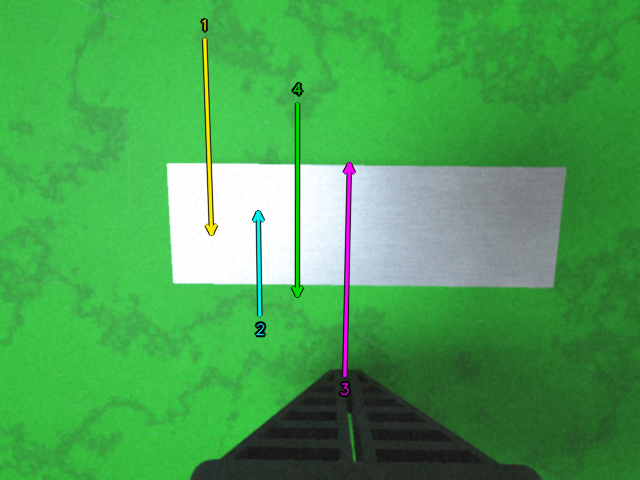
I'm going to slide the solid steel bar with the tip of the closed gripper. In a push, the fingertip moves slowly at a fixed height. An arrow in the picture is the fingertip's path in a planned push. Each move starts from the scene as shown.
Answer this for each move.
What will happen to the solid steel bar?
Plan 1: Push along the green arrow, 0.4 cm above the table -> It slides, and turns counterclockwise by about 45° (seen from above).
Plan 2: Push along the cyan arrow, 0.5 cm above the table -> It slides, and turns clockwise by about 20° (seen from above).
